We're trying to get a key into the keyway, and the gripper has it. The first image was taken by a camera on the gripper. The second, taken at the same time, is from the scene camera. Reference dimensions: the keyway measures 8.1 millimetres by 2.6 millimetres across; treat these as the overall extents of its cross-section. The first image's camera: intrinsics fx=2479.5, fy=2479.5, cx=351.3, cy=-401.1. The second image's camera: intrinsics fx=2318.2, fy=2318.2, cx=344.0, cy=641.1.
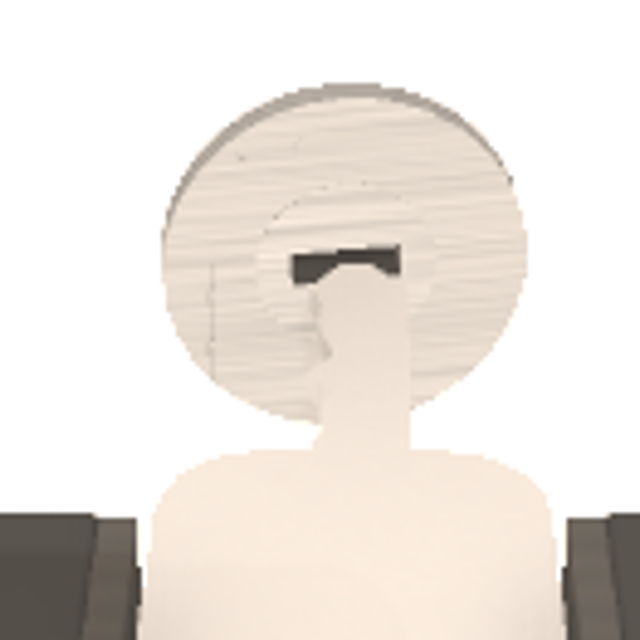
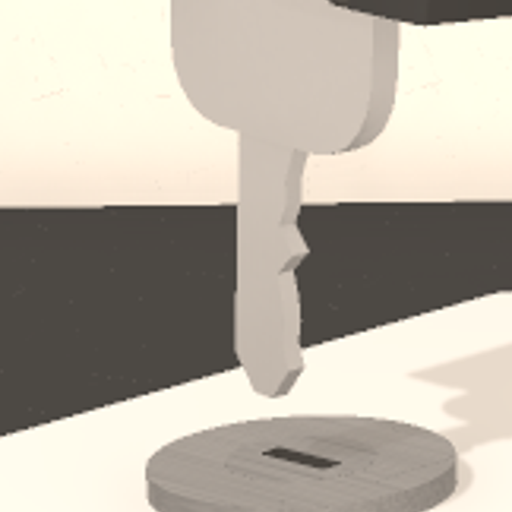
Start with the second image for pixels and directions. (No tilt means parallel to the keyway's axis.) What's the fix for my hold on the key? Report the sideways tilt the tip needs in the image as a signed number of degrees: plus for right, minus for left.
4.4°

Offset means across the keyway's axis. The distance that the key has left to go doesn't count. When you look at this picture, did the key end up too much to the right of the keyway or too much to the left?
left

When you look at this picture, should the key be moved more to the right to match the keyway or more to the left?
right

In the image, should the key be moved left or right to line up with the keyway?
Right

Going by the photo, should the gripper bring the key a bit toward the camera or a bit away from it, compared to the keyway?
A bit away from the camera, 2.1 mm.

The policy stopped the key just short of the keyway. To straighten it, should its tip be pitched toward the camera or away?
Its tip should be pitched toward the camera.
